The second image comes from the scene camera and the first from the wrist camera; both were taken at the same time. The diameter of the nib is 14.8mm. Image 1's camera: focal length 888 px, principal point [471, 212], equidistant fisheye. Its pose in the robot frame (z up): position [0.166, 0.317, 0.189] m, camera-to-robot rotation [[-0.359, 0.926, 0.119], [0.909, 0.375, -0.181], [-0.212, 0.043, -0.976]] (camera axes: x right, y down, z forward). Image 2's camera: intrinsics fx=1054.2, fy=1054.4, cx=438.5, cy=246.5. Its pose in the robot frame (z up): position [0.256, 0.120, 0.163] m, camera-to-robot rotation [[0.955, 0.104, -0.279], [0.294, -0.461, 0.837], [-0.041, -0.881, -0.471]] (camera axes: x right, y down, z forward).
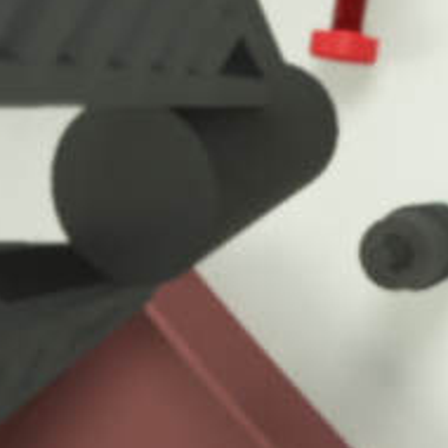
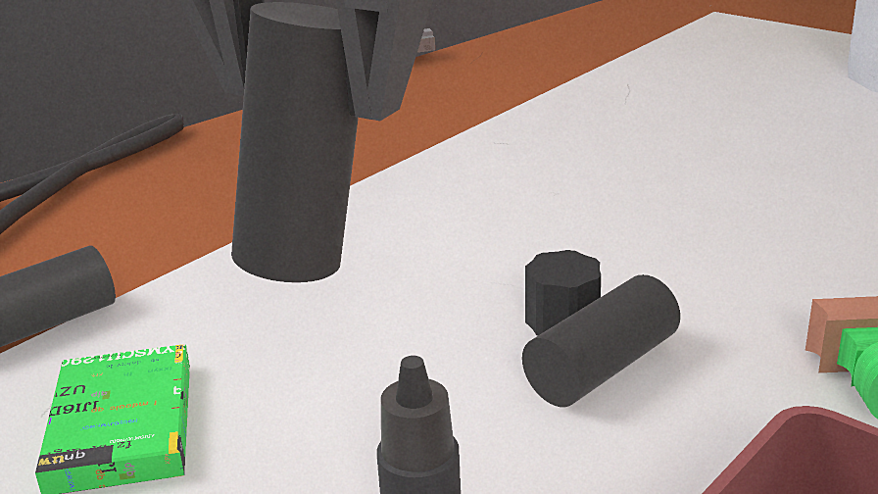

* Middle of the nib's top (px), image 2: [412, 361]
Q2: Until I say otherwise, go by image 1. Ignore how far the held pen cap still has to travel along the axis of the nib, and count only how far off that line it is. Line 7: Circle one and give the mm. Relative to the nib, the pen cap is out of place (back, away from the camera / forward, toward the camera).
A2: Back, away from the camera, 4.6 mm
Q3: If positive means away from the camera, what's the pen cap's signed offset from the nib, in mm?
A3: +4.6 mm
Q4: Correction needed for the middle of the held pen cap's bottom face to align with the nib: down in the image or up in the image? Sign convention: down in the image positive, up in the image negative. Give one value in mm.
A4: 21.3
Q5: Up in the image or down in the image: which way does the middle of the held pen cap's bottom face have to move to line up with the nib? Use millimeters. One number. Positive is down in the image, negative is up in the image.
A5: 21.3
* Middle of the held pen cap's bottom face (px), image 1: [275, 127]
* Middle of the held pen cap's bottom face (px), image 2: [286, 259]
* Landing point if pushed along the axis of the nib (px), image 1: [343, 134]
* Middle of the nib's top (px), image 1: [378, 258]
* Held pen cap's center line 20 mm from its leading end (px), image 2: [297, 151]
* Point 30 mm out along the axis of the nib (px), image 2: [403, 223]
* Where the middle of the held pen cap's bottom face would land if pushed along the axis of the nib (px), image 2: [302, 389]
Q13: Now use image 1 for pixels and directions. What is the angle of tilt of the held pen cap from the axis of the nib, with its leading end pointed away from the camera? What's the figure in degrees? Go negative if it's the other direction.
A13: 4
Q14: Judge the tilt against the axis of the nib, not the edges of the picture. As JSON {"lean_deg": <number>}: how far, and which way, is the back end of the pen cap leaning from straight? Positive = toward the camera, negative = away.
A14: {"lean_deg": 4}
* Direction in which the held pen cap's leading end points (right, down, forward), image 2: [-0.15, 0.92, 0.38]
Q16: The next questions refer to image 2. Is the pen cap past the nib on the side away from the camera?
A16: No
